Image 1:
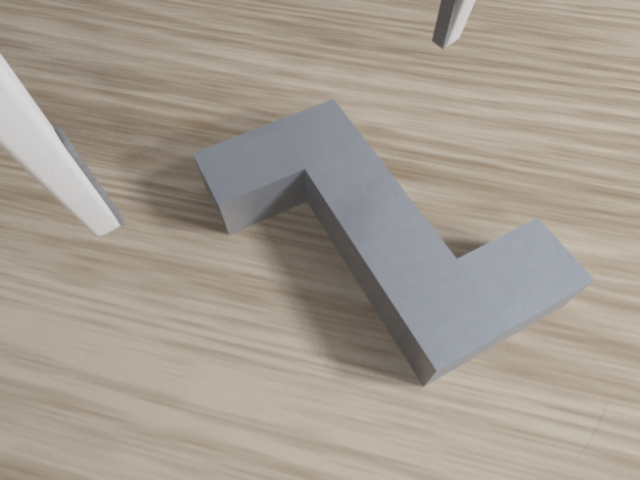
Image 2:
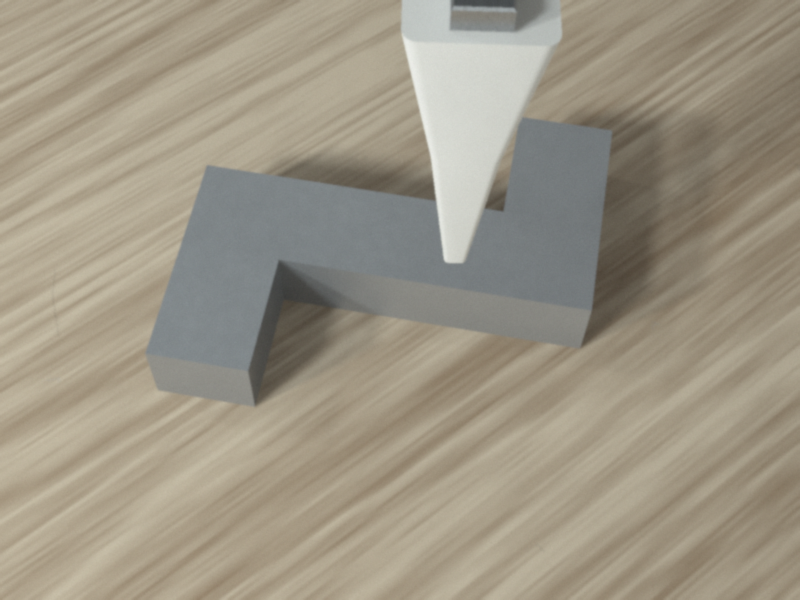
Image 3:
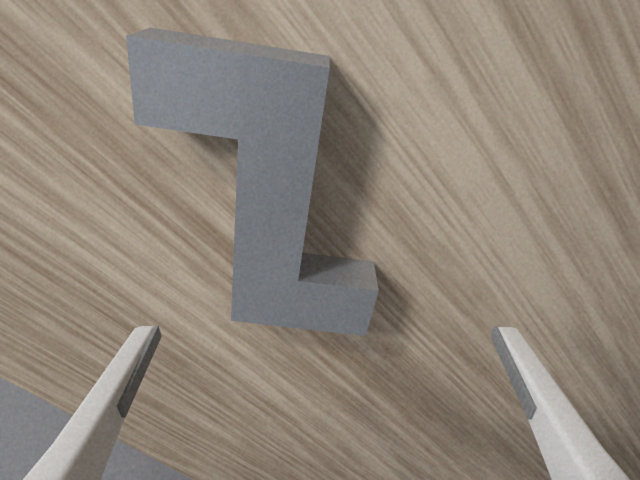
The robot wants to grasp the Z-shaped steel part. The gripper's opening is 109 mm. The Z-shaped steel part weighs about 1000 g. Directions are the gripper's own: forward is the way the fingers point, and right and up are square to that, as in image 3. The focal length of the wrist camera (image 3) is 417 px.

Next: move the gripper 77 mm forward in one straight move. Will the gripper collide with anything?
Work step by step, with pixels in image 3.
Path of the gripper's tip: [325, 330] to [325, 215]
Height above the table: 71 mm to -7 mm
After 71 mm, a finger hits the table at [442, 226].
Answer: Yes

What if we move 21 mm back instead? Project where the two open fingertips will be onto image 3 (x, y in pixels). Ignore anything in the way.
[136, 382] and [515, 383]

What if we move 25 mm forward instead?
[182, 282] and [469, 282]
